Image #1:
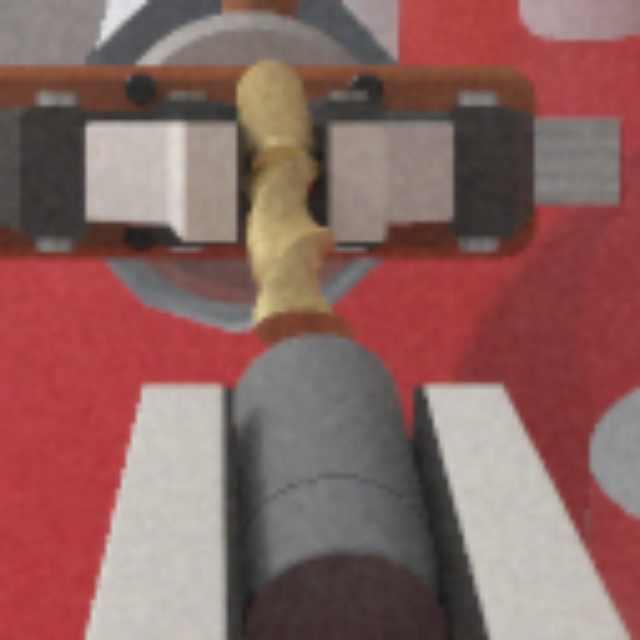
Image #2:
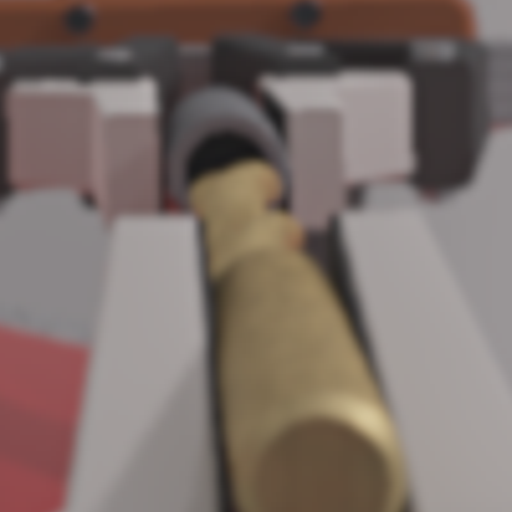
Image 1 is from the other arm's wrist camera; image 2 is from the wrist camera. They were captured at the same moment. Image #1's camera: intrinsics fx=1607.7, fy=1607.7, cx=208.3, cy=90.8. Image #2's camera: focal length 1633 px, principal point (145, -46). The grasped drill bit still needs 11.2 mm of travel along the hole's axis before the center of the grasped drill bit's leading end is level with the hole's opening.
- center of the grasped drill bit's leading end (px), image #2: (235, 192)
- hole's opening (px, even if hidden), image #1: (316, 407)
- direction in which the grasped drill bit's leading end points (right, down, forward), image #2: [0.00, -0.05, 1.00]
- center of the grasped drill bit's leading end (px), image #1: (304, 331)
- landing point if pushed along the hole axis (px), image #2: (228, 174)
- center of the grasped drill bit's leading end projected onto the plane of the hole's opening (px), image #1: (314, 408)
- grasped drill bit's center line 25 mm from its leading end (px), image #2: (257, 263)
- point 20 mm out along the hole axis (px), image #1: (300, 278)
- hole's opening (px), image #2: (227, 173)
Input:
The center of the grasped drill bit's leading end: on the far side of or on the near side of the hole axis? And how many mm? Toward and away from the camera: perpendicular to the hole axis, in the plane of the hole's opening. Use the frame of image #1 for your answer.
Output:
far side, 0.1 mm
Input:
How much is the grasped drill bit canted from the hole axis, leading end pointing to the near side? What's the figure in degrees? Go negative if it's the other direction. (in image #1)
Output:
+2.8
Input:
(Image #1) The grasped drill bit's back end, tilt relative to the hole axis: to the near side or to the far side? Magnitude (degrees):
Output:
far side, 2.8°
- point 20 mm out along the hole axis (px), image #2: (239, 207)
